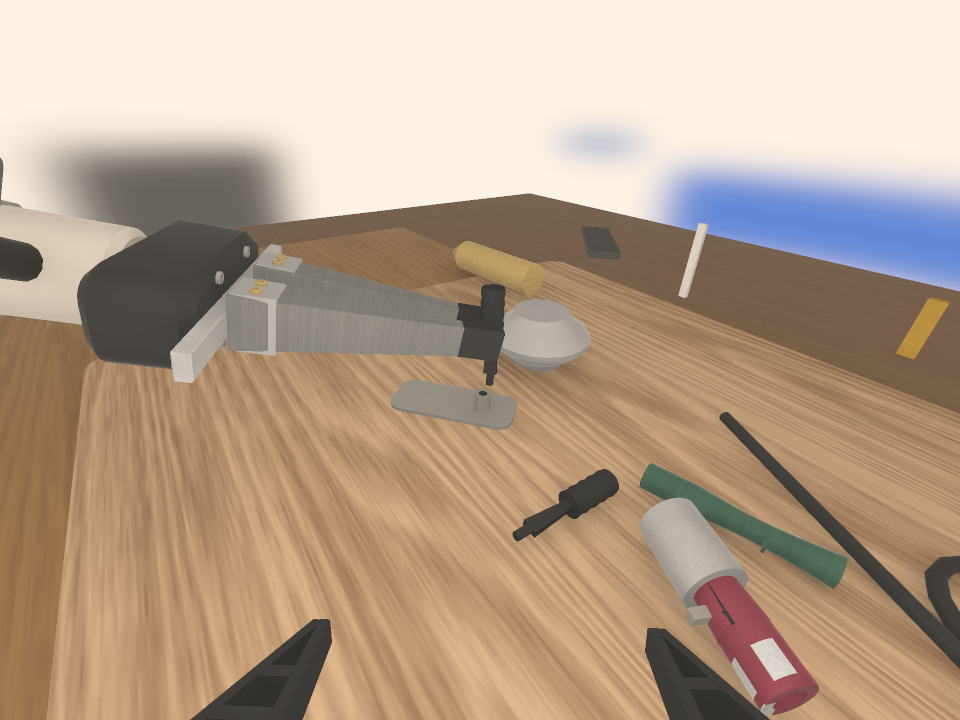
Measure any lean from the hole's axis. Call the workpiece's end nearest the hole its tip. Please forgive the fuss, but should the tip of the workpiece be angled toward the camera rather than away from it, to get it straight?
No
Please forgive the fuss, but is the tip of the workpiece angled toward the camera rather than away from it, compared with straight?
Yes
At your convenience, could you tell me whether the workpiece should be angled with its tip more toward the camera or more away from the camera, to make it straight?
Away
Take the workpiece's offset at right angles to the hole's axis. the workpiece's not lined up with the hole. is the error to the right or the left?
to the right
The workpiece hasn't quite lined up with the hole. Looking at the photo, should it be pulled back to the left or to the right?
It should be pulled back to the left.
